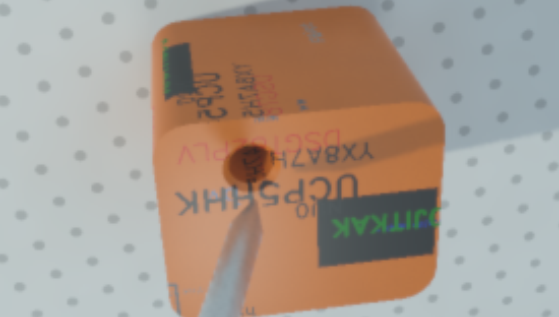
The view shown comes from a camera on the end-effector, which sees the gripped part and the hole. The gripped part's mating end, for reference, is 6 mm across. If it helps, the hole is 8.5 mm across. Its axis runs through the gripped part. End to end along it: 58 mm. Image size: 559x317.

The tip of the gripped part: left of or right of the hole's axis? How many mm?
left, 0.6 mm
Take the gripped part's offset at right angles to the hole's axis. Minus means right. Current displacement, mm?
0.6 mm
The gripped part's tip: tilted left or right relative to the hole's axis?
right
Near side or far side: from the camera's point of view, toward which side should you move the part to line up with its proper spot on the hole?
Near side
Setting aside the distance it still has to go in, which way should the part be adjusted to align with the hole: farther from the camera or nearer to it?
Nearer
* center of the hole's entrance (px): [251, 167]
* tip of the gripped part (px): [255, 201]
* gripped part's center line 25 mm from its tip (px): [226, 293]
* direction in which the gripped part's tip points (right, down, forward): [0.18, -0.43, 0.88]
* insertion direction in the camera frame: [-0.12, -0.43, 0.89]
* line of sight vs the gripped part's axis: 36°
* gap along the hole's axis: 6.7 mm
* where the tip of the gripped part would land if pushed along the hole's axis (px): [250, 180]
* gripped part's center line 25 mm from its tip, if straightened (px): [274, 294]
